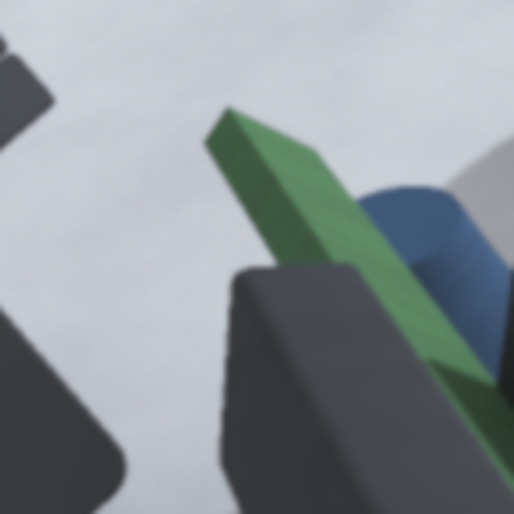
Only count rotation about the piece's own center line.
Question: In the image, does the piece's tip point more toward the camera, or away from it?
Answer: away
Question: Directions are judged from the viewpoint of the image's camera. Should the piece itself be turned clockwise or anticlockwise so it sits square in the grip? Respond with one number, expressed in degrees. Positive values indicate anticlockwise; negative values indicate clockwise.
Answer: 30
